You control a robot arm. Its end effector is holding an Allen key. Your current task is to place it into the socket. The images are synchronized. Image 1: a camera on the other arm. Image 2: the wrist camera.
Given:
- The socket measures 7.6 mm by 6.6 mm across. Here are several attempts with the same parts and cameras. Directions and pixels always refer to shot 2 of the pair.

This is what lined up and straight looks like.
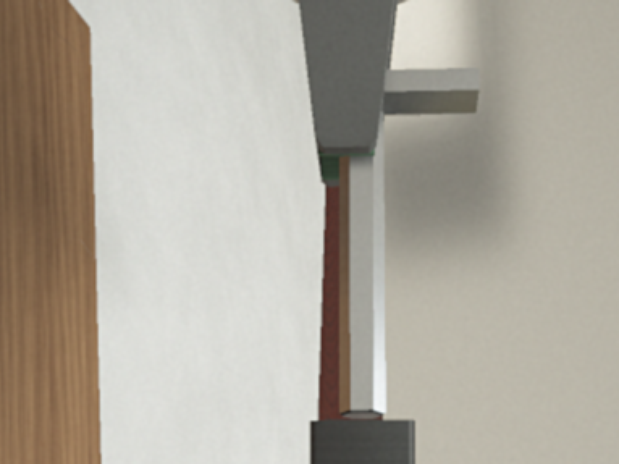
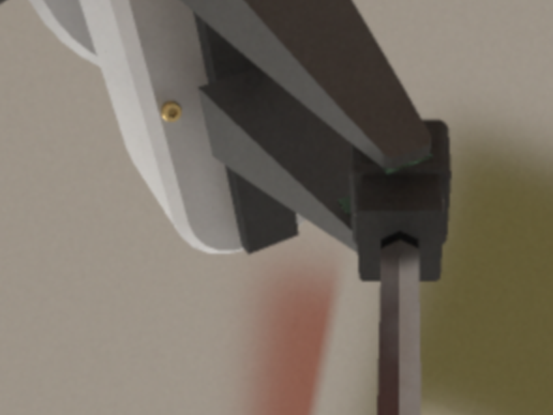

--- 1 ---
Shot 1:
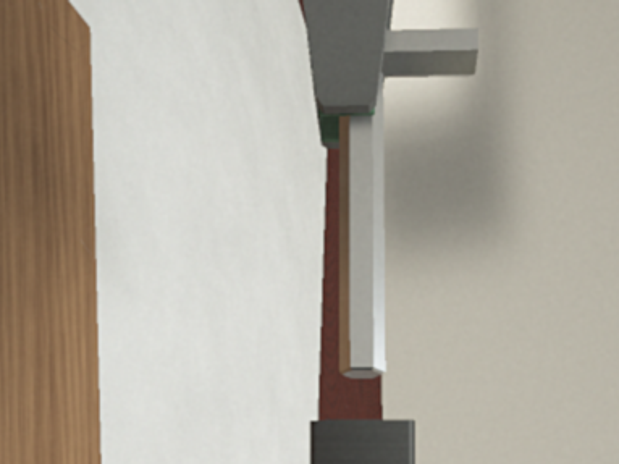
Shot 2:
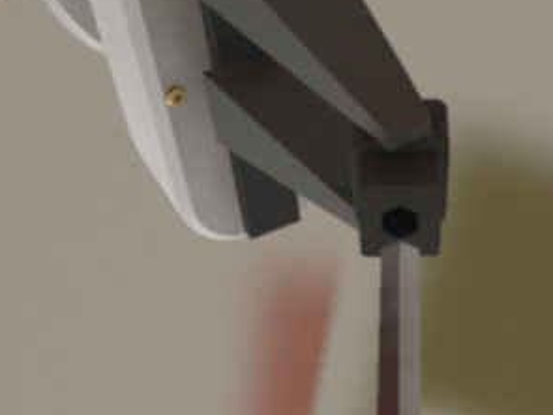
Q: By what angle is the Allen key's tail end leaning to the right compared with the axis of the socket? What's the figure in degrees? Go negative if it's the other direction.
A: 0
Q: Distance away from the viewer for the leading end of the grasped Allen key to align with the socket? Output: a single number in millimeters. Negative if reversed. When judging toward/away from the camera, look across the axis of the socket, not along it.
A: 0.0
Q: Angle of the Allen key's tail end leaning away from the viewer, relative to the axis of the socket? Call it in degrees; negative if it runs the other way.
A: 0
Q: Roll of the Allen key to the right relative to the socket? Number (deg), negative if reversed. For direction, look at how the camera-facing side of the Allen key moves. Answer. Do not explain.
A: 0
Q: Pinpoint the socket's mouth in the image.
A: (399, 222)
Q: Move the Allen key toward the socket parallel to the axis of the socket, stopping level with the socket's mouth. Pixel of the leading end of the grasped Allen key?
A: (399, 222)

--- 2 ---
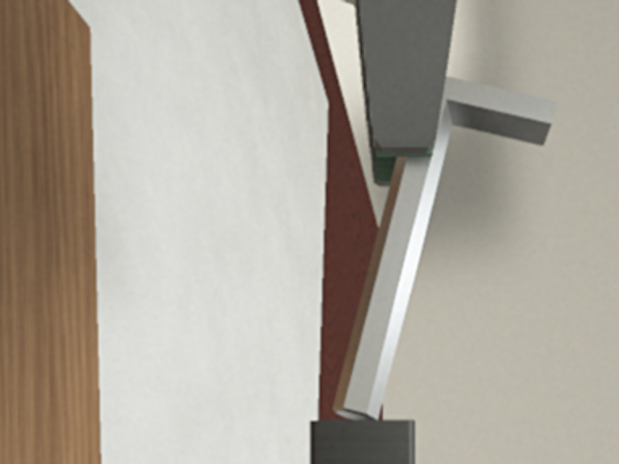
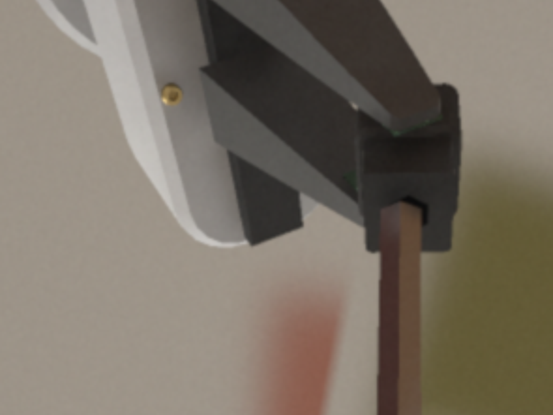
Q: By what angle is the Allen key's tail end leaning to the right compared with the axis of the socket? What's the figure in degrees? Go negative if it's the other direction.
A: 0
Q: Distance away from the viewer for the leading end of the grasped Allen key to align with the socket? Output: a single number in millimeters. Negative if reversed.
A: 1.2
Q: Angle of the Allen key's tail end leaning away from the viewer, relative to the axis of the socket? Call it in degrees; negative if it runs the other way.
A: 14
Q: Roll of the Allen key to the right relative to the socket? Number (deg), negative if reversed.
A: -1
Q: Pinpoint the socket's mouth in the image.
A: (408, 214)
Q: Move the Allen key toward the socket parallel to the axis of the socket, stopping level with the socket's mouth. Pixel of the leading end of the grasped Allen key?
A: (400, 208)

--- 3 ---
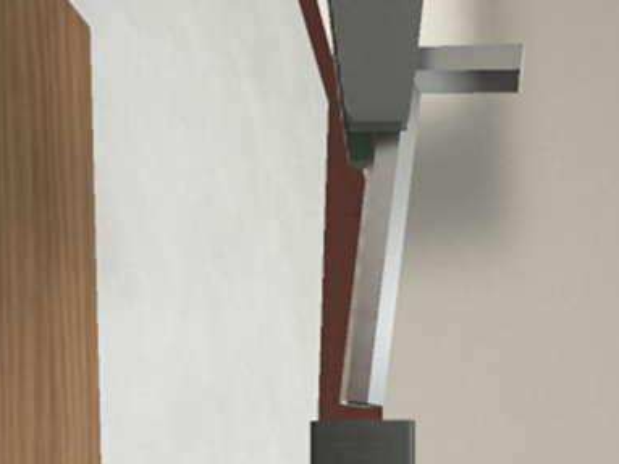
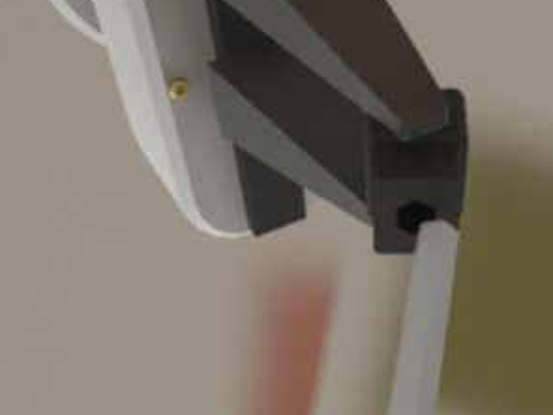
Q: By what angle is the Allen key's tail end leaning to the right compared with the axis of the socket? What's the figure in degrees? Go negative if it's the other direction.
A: -8
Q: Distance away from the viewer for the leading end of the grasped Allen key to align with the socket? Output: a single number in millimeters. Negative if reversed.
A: 0.1
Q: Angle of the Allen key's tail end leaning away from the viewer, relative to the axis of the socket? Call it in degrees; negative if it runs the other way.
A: 7
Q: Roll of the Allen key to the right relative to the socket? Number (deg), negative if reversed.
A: 12
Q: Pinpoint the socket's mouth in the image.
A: (416, 218)
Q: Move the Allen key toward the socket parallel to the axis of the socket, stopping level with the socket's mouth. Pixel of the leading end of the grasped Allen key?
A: (437, 216)

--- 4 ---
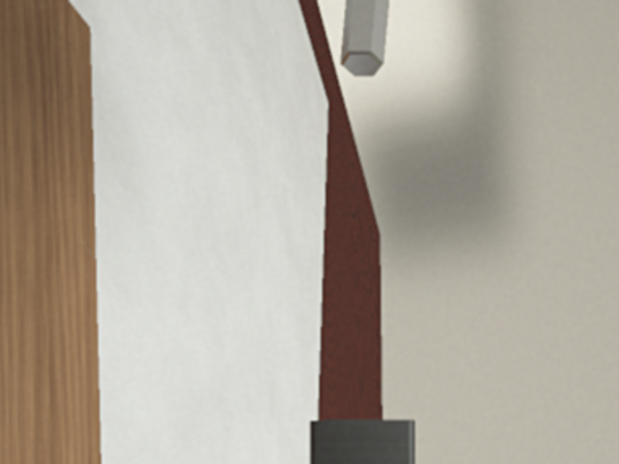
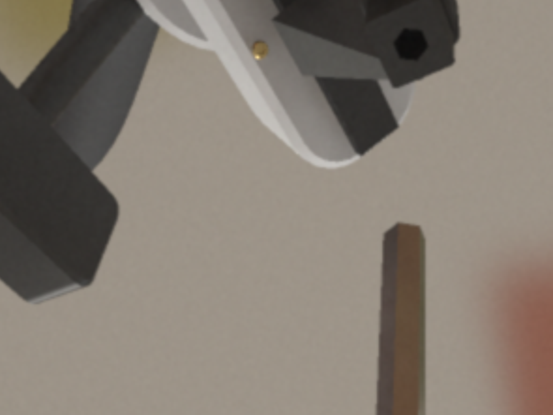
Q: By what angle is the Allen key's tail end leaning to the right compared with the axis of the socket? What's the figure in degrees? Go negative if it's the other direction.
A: -1
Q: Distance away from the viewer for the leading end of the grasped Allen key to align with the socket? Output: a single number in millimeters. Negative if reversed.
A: -0.6
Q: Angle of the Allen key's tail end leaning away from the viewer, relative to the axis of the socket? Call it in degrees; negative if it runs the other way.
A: 6
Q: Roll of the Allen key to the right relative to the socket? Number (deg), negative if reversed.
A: 6
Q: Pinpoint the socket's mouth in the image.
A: (410, 44)
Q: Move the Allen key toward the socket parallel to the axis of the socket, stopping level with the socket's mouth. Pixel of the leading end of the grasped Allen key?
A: (404, 47)

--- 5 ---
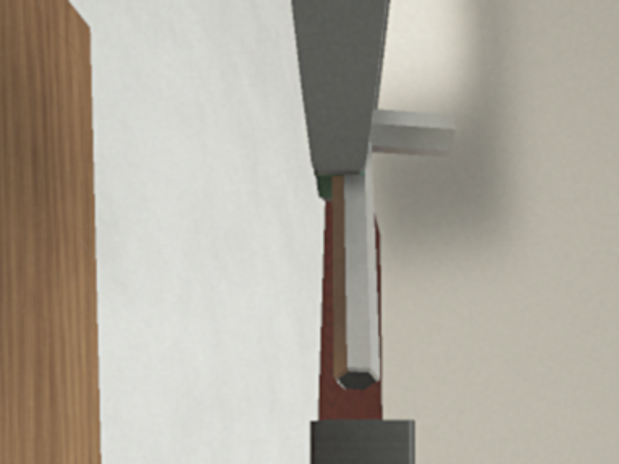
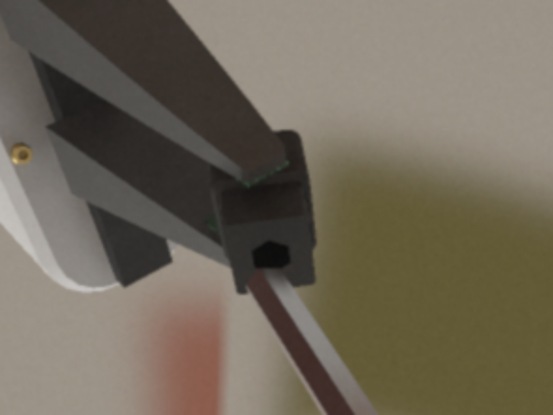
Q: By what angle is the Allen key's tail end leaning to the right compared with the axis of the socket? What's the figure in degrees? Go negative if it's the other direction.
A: 17
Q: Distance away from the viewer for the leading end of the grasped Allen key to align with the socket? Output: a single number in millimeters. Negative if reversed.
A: 0.7
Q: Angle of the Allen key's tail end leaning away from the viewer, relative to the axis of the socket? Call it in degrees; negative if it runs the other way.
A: -2
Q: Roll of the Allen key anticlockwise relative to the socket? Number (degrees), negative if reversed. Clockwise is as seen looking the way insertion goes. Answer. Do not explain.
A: 7
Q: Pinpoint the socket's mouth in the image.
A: (271, 257)
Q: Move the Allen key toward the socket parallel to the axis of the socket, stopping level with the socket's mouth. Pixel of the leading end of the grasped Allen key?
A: (260, 254)
